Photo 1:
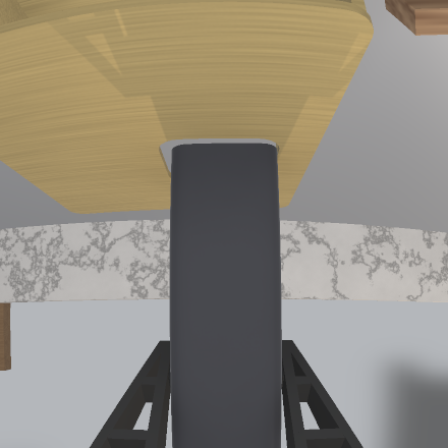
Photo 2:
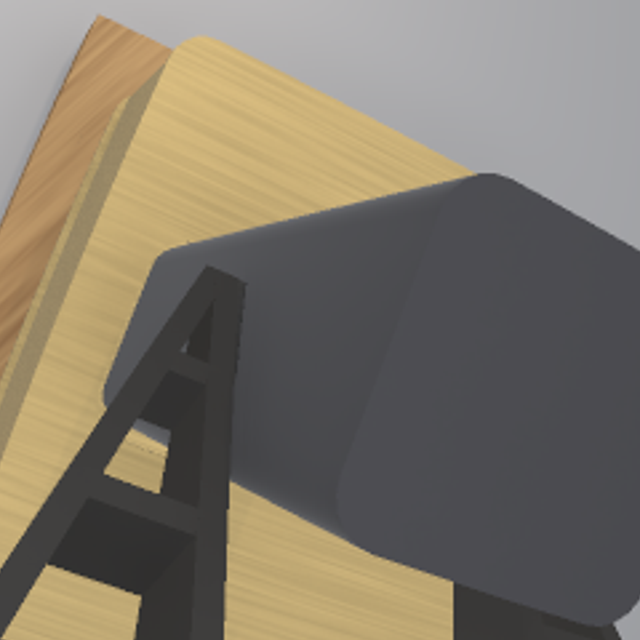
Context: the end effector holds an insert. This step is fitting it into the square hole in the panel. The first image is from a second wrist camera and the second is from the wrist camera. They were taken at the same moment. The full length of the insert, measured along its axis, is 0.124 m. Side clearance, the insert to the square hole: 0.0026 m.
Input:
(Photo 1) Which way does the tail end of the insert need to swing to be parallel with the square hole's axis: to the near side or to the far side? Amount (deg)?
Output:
0 degrees
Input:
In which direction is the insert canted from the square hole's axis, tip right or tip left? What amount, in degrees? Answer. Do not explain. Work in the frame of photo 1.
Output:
0 degrees
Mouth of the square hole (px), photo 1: (219, 162)
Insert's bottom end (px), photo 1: (224, 163)
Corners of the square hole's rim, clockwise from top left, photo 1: (154, 140), (282, 139), (269, 181), (171, 182)
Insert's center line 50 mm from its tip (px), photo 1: (225, 293)
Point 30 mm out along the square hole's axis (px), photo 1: (219, 238)
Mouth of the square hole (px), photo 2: (218, 365)
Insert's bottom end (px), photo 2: (211, 359)
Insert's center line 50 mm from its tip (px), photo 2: (294, 372)
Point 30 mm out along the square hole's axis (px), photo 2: (264, 374)
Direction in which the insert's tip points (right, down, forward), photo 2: [-0.39, -0.01, 0.92]
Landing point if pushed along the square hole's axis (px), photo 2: (211, 359)
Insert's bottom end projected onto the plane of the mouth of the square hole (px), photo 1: (224, 163)
